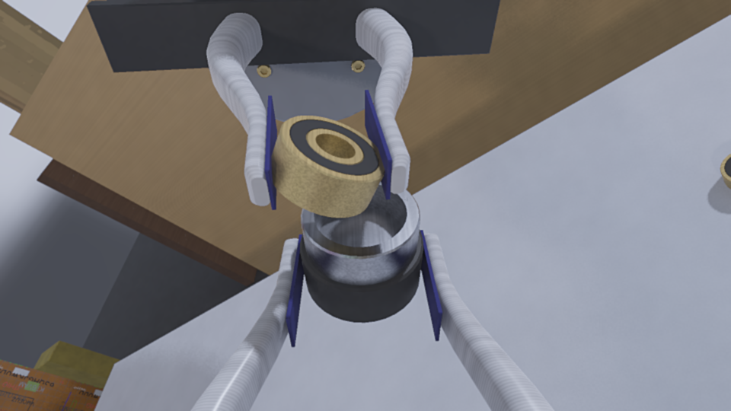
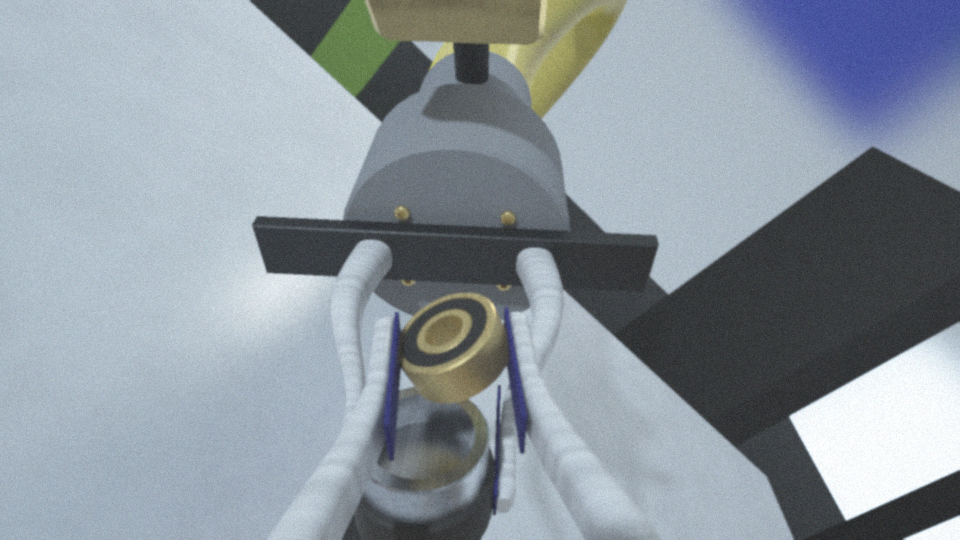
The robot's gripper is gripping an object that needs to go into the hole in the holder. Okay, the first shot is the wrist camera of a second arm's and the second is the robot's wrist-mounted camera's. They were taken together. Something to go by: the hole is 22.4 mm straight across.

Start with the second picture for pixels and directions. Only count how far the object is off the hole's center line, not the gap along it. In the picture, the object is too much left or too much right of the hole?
Too much right
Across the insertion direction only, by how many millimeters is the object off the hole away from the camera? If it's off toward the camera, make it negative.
+5.5 mm
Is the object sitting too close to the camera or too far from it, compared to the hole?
Too far
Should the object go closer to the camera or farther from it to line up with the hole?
Closer
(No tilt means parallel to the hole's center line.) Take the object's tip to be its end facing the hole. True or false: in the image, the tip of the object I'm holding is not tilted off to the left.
True
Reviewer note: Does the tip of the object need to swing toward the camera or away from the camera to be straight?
The tip needs to swing 2.6° toward the camera.
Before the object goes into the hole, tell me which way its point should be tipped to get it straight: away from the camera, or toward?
Toward
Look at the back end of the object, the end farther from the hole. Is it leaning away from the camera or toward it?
Toward it
